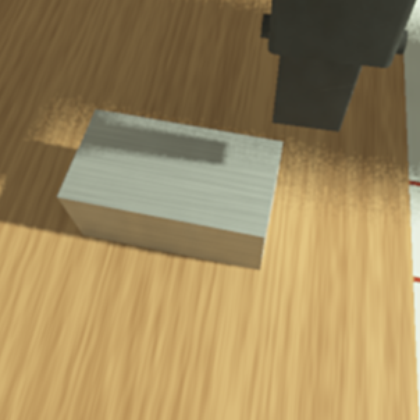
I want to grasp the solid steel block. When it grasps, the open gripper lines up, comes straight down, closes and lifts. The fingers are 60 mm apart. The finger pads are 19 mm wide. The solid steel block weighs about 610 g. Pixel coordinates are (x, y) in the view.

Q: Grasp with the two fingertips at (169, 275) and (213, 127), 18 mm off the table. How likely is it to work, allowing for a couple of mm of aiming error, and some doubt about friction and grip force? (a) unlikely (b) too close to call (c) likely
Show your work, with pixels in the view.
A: Way in: clear.
The fingers overlap it by 15 mm from their tips.
Width at the pads: 35 mm
Once gripped, the pads press on it head-on.
Weight: about 610 g
Center of mass: (178, 190), 6 mm horizontally from the middle of where it's gripped
The pads can hold that.
Answer: c
